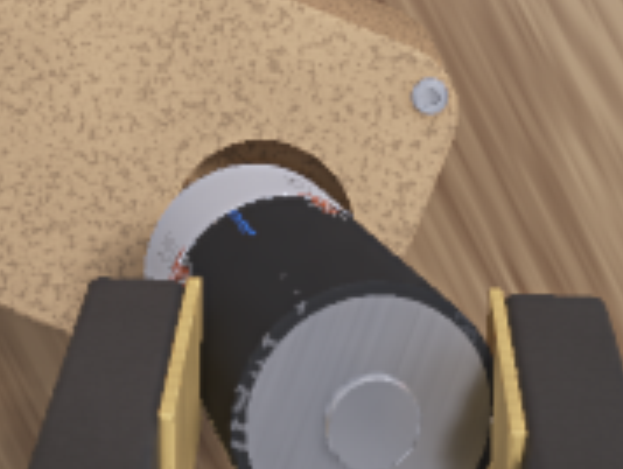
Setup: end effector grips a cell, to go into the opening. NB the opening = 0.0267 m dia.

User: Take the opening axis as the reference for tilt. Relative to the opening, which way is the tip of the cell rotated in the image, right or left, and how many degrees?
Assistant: Left, 17 degrees
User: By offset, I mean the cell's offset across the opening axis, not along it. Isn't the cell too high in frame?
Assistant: Yes
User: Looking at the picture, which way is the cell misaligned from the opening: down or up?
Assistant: Up
